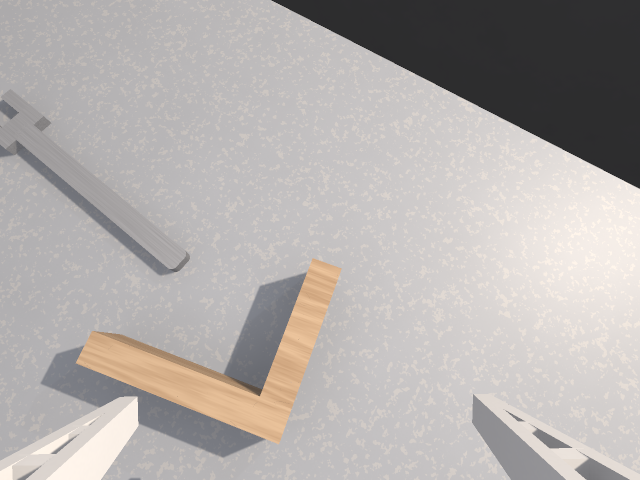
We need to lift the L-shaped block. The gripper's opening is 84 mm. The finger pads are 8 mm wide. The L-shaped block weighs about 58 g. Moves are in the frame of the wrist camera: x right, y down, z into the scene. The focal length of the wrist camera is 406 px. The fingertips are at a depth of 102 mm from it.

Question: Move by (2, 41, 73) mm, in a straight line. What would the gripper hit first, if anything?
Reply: Nothing
